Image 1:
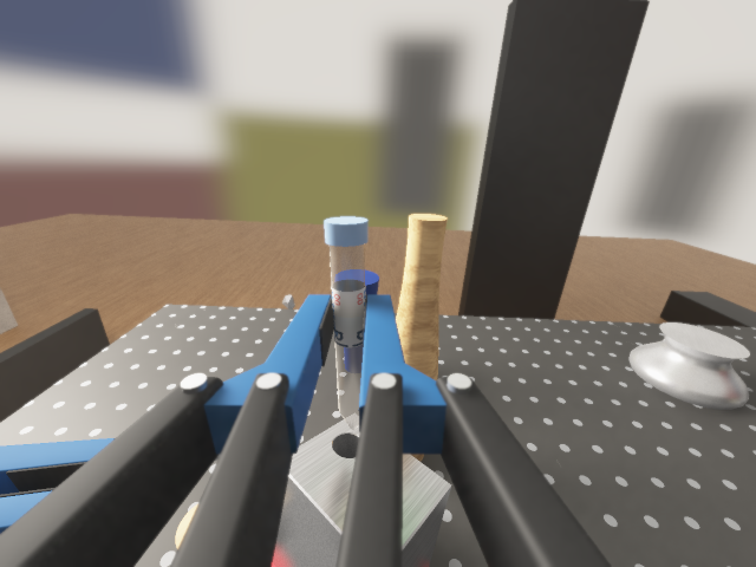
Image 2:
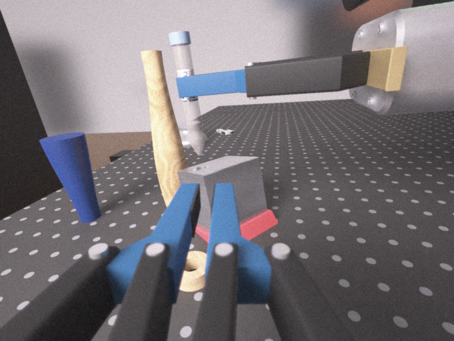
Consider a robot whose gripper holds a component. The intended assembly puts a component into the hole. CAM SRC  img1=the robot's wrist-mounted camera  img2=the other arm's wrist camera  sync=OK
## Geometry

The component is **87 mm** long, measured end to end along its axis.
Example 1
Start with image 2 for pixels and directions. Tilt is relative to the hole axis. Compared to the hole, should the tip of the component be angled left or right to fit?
Right.
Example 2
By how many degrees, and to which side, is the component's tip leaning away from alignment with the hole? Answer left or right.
2 degrees, left
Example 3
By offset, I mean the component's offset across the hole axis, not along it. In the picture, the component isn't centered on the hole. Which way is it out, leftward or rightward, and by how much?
Rightward, 2.1 mm
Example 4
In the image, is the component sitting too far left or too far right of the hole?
Right
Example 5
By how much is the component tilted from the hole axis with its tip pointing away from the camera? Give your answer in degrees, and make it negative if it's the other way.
+11
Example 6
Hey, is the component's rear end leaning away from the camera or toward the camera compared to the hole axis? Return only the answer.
Toward
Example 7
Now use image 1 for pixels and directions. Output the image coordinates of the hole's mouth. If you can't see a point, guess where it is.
(348, 444)
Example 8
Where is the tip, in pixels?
(353, 427)
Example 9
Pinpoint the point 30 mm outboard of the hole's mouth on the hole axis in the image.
(358, 384)
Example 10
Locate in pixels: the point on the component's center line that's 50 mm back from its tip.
(349, 322)
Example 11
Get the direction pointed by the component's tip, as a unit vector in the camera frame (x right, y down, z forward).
[0.00, 0.93, 0.36]
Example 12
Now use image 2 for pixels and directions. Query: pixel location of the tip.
(199, 154)
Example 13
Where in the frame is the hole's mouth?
(200, 168)
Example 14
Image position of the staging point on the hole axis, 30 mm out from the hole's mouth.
(192, 132)
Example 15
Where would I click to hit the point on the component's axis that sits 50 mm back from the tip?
(188, 91)
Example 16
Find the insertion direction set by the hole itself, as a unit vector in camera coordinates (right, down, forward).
[0.18, 0.95, 0.24]
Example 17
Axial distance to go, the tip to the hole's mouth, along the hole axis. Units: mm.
10.9 mm
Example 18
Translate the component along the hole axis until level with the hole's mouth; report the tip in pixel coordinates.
(202, 167)
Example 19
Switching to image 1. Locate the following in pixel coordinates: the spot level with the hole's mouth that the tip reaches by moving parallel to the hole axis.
(350, 448)
